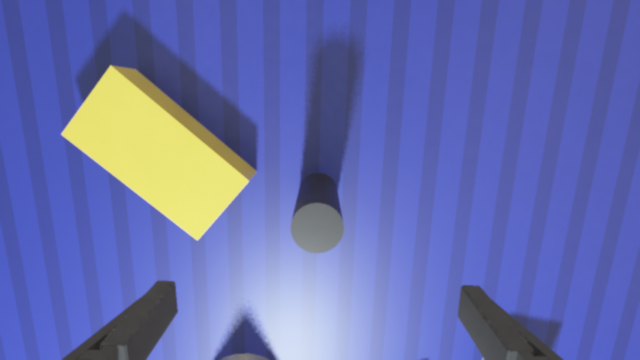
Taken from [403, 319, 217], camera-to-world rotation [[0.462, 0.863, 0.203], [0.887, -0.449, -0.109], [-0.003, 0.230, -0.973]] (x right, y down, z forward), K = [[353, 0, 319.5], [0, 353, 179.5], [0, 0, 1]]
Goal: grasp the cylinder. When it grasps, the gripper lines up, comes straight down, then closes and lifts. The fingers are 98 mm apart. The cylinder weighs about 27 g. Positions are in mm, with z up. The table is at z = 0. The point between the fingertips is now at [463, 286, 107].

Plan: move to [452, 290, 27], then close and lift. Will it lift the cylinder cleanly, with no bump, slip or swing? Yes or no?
Yes
